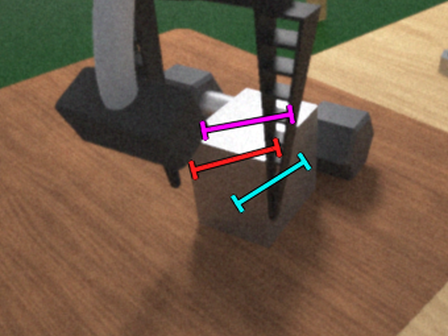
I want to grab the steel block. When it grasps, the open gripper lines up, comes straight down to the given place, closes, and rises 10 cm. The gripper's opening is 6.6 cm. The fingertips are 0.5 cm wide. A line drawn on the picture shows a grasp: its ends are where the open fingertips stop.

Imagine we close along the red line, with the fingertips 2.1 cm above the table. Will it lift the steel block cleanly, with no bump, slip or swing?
No.
